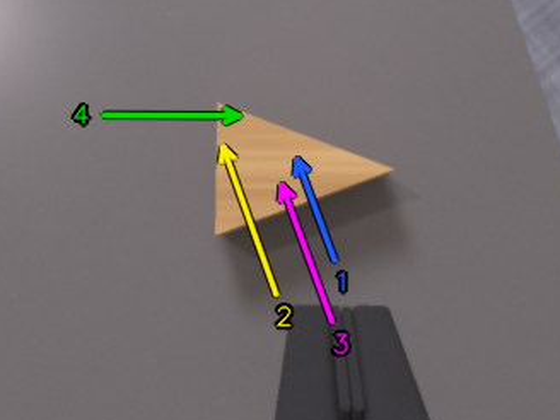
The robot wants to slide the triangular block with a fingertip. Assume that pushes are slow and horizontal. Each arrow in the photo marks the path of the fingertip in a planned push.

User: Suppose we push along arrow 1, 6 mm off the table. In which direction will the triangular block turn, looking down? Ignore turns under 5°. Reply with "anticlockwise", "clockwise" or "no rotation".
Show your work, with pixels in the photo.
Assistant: The push goes from [334, 260] to [297, 159].
In the photo, it goes mostly up.
The center of mass is at [276, 171].
The push's line passes right of the center of mass.
Pushing up, right of the center of mass, turns it counterclockwise.
Answer: anticlockwise
